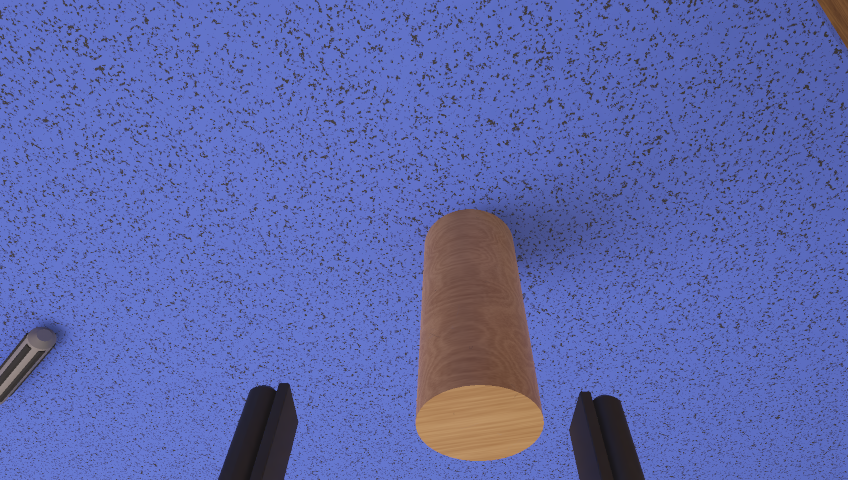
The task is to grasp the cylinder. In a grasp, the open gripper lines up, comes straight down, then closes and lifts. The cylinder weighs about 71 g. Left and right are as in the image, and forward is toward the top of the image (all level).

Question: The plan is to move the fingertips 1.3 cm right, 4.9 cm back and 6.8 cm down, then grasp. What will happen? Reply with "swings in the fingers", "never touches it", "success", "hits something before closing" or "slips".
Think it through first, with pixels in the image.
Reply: Open fingertips: (392, 328) and (551, 332)
Their height above the table: 5.7 cm
Way in: clear.
The fingers overlap it by 3.6 cm from their tips.
Width at the pads: 3.9 cm
Once gripped, the pads press on it head-on.
Weight: about 71 g
Center of mass: (473, 319), 0.5 cm horizontally from the middle of where it's gripped
The pads can hold that.
Answer: success

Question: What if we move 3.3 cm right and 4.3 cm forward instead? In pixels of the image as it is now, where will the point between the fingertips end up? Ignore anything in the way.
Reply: (644, 246)

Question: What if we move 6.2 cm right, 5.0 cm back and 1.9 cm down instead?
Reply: (648, 463)

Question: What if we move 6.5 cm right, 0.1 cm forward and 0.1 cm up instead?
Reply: (756, 417)

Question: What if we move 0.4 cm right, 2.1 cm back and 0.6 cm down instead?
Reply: (451, 437)

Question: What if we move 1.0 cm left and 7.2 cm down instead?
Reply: (405, 211)

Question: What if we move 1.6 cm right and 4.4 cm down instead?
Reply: (494, 270)

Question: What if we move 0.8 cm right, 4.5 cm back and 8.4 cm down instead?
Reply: (455, 292)
